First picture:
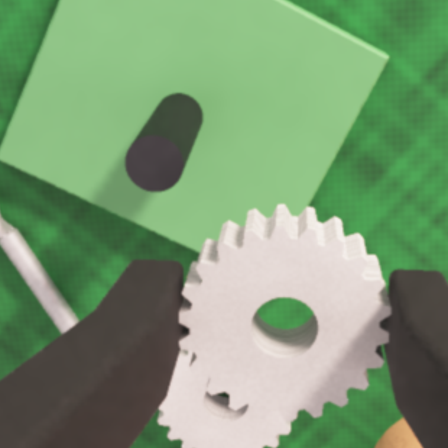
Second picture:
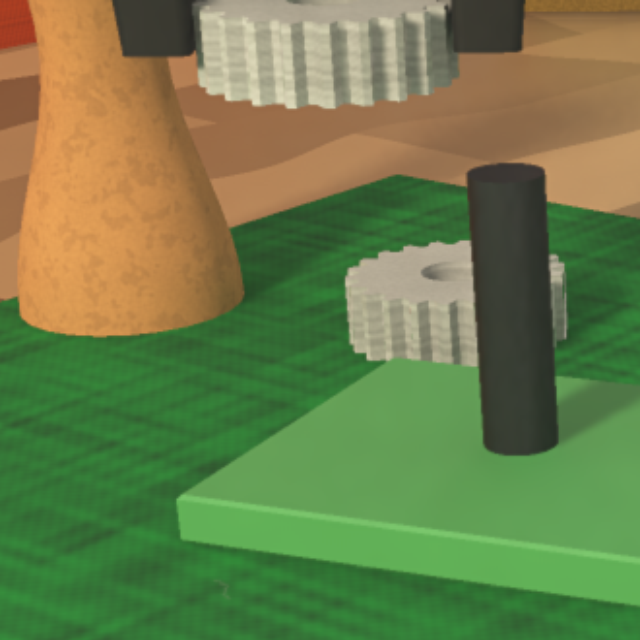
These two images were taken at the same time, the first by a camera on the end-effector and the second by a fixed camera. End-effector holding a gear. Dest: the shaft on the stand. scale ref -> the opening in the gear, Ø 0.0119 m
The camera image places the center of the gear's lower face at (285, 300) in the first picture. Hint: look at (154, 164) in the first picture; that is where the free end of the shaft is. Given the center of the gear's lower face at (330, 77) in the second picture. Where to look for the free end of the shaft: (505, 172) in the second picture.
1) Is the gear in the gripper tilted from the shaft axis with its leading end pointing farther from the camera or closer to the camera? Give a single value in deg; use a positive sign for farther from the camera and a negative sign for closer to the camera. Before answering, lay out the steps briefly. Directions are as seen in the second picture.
Leading end at (330, 77)
10 mm back along its center line: (325, 8)
If it were straight, that would be at (324, 8)
The difference has a component of 0.2 px closer to the camera
At about 1.33 px/mm, that's 0.2 / 1.33 = 0.2 mm
Its back end leans asin(0.2 / 10) = 1° that way, so its leading end points farther from the camera
=> +1
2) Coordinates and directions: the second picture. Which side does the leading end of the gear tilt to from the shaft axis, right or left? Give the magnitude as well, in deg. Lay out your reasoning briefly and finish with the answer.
Leading end at (330, 77)
10 mm back along its center line: (325, 8)
If it were straight, that would be at (324, 8)
The difference has a component of 1.1 px right
At about 6.98 px/mm, that's 1.1 / 6.98 = 0.2 mm
Its back end leans asin(0.2 / 10) = 1° that way, so its leading end points left
=> Left, 1°
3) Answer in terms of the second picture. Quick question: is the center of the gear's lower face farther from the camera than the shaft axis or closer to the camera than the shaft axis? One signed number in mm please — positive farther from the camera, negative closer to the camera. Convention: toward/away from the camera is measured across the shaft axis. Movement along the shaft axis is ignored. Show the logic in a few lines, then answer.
The second picture: leading end at (330, 77), shaft at (505, 172)
The first picture: leading end at (285, 300), shaft at (154, 164)
Let g be the gap along the axis, d the offset away from the second picture's camera, and s the offset to the right in the second picture
s ≈ -24.0 mm
In the second picture it looks 14.9 mm out along the axis: 0.97 g + 0.25 d + 0.01 s = 14.9
In the first picture it looks 11.0 mm out along the axis: 0.31 g + 0.81 d + 0.49 s = 11.0
Solving: g = 9.3 mm, d = 24.5 mm
=> +24.5
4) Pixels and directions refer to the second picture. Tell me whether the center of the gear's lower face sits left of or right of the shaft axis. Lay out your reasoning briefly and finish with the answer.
Leading end at (330, 77), shaft at (505, 172)
Gap along the axis ≈ 9.2 mm
Pushed straight on, it lands at (335, 138)
Its miss has a component of 167.5 px left
Scale that way ≈ 6.98 px/mm
Offset = 167.5 / 6.98 = 24.0 mm
=> Left
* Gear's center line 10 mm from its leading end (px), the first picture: (284, 323)
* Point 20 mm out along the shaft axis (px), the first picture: (136, 197)
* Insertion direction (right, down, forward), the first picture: [-0.01, -0.35, 0.94]
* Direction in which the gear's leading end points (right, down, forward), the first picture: [0.00, -0.34, 0.94]
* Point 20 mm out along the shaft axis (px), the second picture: (497, 30)
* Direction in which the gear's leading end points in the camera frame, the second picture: [-0.01, 0.91, 0.41]
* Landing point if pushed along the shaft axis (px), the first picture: (285, 280)
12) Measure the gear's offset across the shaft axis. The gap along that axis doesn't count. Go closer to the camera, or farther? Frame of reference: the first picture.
Closer.
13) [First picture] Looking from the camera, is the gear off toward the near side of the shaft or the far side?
Far side
